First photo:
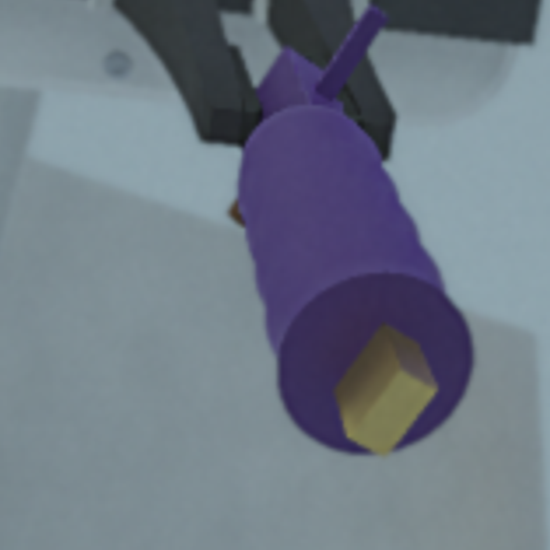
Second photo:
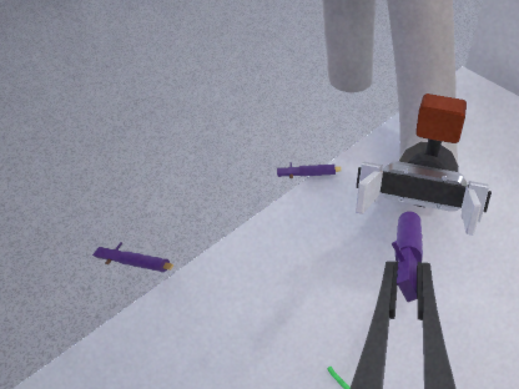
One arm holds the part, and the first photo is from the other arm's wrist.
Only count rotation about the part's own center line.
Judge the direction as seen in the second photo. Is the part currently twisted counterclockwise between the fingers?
Yes

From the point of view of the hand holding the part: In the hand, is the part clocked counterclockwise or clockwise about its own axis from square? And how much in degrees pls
27° counterclockwise
